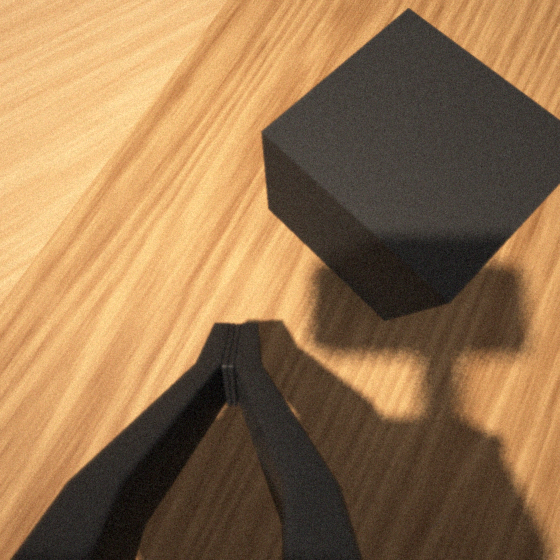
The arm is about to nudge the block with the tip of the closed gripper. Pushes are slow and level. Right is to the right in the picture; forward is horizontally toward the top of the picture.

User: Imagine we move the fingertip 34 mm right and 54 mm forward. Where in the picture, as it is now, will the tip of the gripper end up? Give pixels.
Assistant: (341, 183)

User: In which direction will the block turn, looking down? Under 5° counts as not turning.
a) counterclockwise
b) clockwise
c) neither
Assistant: b

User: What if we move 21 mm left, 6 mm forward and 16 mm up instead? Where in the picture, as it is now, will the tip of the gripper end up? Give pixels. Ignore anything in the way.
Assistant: (151, 317)

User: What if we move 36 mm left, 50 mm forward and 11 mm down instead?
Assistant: (149, 208)

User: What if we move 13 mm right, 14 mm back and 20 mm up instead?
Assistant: (279, 402)
